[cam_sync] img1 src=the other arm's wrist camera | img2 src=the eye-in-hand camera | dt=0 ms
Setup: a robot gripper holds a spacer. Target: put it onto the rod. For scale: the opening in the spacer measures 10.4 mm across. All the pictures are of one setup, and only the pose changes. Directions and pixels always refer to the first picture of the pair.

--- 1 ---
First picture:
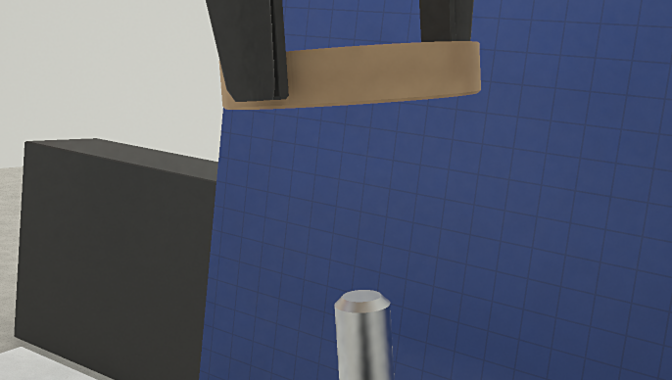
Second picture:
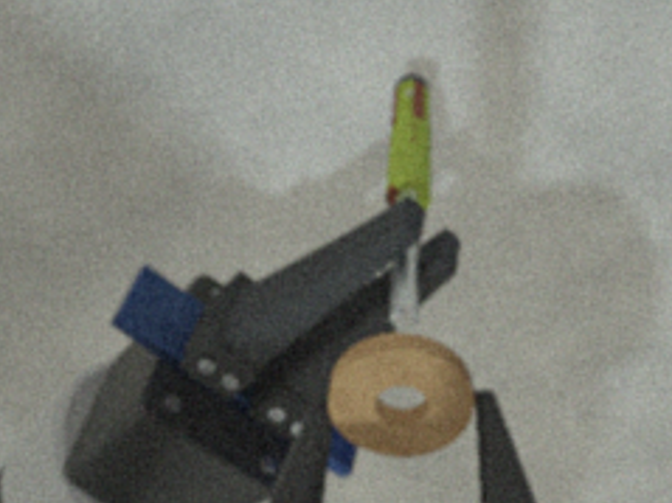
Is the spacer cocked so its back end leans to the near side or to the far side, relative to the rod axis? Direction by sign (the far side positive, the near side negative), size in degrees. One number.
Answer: 0.0

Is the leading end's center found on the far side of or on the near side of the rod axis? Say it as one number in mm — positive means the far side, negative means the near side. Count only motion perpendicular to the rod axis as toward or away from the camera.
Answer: 0
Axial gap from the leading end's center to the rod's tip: 22 mm

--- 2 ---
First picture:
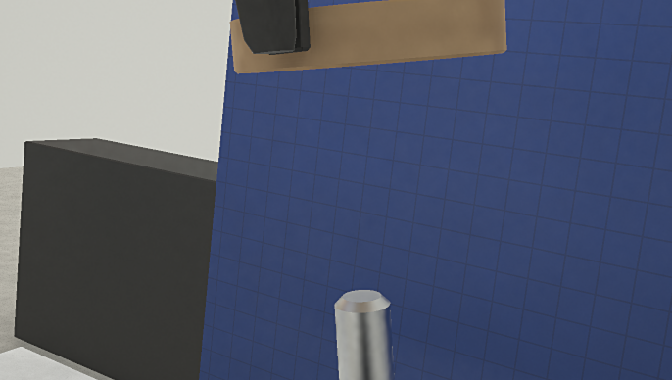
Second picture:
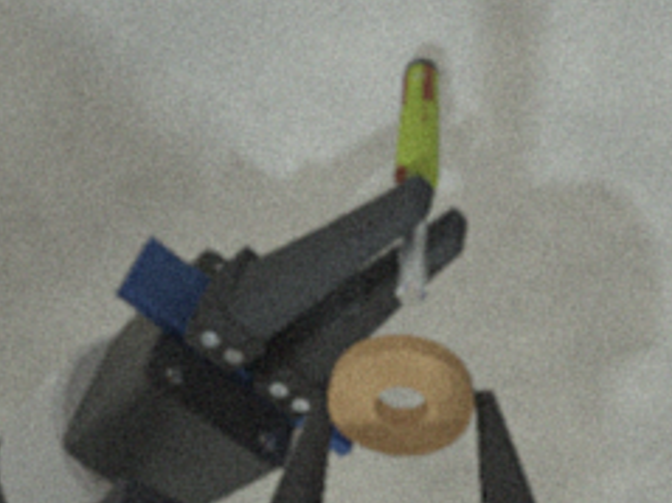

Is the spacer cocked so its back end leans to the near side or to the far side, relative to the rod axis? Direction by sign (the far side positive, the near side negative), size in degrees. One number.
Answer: -1.8

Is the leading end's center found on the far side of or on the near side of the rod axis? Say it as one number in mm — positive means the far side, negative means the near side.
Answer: -3
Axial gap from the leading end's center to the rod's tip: 26 mm
